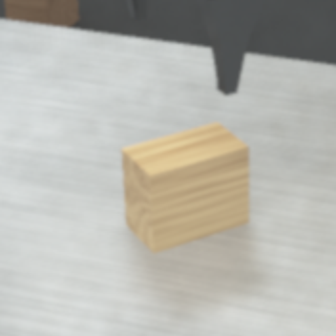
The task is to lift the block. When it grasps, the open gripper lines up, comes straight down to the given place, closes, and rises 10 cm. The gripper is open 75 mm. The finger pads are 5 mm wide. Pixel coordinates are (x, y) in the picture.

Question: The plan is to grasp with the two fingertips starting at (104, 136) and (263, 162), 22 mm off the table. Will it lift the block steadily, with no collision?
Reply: No.
